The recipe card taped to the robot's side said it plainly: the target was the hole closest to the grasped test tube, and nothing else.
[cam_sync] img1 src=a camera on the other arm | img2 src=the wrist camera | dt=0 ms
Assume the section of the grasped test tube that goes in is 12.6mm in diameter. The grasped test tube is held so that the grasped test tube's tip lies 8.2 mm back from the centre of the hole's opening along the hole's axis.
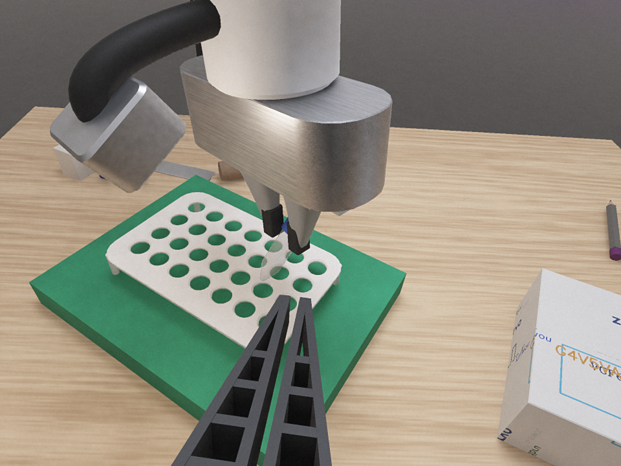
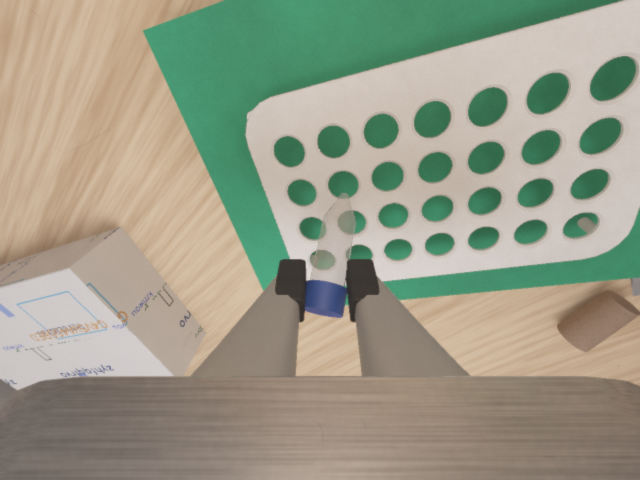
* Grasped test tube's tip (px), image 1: (261, 279)
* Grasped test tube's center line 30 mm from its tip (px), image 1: (285, 242)
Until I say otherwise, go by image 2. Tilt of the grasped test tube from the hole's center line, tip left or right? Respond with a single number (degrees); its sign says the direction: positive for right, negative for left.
3
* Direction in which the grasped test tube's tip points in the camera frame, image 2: [0.20, -0.91, 0.36]
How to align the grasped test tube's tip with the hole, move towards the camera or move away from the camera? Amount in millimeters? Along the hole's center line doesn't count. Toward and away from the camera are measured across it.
Away, 0.1 mm
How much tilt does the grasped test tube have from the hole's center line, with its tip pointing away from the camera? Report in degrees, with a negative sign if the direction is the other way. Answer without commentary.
-35
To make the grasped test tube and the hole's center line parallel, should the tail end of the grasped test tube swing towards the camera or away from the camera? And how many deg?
Towards, 35 deg
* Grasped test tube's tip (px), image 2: (344, 195)
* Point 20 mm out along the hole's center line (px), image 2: (339, 208)
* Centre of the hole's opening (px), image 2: (343, 186)
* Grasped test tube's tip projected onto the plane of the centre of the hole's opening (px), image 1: (261, 288)
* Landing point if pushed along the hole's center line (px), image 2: (345, 186)
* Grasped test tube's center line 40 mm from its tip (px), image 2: (325, 292)
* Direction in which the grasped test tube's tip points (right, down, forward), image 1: [-0.53, 0.79, 0.30]
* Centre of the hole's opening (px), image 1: (263, 289)
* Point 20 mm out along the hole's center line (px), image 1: (262, 268)
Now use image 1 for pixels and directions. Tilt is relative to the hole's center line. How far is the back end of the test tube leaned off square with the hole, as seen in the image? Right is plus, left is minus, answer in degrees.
30°
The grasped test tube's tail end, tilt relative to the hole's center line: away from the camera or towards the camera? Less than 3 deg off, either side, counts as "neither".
Away
